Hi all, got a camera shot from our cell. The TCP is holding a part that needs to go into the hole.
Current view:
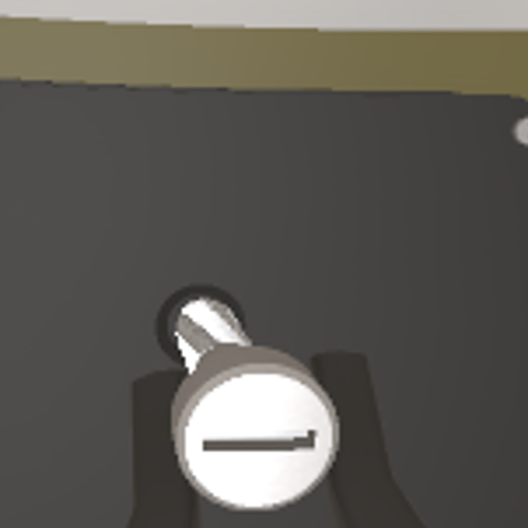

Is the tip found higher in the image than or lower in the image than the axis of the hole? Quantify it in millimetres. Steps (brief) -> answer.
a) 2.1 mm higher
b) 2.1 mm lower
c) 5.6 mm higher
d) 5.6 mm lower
Tip at (205, 326), hole at (200, 327)
Gap along the axis ≈ 9.1 mm
Pushed straight in, it lands at (199, 312)
Its miss has a component of 14.3 px toward the top of the picture
Scale that way ≈ 6.77 px/mm
Offset = 14.3 / 6.77 = 2.1 mm
Answer: a
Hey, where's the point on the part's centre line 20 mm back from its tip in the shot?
(222, 363)
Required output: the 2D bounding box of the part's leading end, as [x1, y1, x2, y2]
[176, 299, 234, 353]
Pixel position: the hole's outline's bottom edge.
(200, 357)
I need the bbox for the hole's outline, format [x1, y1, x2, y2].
[168, 296, 233, 357]
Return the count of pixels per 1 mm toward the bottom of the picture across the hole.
6.8
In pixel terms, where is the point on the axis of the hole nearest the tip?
(207, 341)
